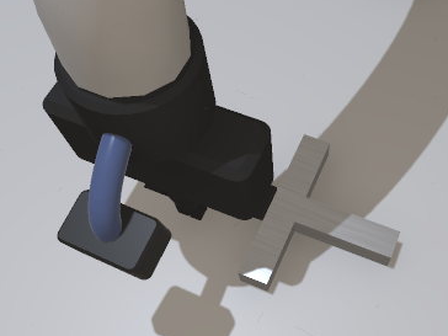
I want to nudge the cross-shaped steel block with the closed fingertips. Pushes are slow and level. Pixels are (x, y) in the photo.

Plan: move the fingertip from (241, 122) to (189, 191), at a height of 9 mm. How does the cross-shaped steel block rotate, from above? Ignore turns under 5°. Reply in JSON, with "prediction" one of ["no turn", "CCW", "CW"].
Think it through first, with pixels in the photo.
In the photo, it goes mostly down.
The center of mass is at (286, 209).
The push's line passes left of the center of mass.
Pushing down, left of the center of mass, turns it counterclockwise.
Answer: {"prediction": "CCW"}
